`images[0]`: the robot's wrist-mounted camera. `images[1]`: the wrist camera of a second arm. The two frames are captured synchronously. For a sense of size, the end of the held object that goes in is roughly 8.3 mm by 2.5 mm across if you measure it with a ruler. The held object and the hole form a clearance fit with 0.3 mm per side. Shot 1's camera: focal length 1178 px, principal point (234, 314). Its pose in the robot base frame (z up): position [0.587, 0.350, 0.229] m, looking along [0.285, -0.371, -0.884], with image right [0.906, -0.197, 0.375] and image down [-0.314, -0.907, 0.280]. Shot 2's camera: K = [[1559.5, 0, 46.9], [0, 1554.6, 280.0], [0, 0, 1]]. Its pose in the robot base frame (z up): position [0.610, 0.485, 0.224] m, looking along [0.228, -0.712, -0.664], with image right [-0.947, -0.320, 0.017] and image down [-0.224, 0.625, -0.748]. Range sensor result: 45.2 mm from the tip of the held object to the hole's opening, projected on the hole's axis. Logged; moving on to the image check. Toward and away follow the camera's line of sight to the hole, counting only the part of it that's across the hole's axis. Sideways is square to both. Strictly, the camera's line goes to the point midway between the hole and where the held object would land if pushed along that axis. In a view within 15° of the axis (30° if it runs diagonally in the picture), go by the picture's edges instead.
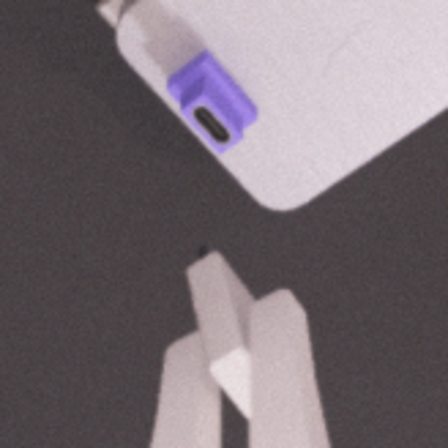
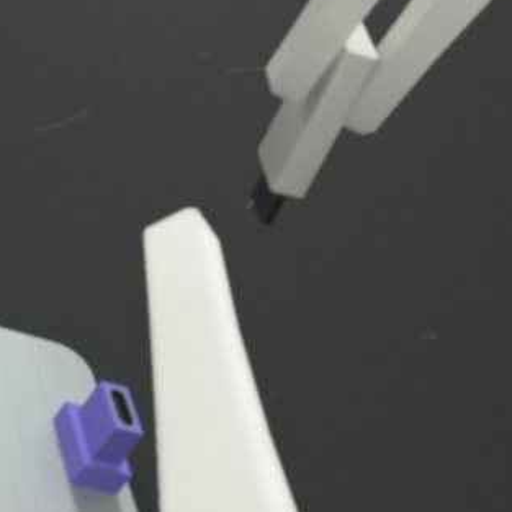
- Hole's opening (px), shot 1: (211, 125)
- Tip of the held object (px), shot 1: (216, 265)
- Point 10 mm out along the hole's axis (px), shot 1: (211, 152)
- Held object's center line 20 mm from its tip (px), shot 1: (234, 333)
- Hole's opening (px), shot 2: (121, 407)
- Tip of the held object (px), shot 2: (260, 210)
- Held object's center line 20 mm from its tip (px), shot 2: (315, 107)
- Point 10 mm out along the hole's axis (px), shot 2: (152, 367)
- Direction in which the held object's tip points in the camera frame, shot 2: [-0.33, 0.74, 0.58]
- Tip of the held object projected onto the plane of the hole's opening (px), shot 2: (114, 403)
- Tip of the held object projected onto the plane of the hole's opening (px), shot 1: (219, 123)
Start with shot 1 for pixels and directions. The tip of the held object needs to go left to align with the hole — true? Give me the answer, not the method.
Yes
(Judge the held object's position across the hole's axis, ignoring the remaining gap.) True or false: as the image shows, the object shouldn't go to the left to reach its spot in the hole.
False
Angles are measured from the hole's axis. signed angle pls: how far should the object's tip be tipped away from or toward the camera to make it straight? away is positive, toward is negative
-7°
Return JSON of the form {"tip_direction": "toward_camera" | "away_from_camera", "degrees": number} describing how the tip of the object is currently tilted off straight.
{"tip_direction": "away_from_camera", "degrees": 7}
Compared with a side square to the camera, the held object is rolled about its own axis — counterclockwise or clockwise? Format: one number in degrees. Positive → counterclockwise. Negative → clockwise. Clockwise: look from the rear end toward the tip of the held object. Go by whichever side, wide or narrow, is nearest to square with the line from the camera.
20
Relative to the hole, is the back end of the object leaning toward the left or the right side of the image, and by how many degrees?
Toward the right side, 7 degrees
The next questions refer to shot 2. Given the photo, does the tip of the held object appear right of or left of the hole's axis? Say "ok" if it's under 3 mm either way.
ok
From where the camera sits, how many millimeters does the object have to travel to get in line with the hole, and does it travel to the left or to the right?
1.4 mm, to the right
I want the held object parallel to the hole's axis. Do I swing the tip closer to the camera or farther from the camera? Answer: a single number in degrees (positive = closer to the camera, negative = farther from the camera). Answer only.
7
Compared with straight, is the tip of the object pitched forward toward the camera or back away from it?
The tip is pitched back away from the camera.
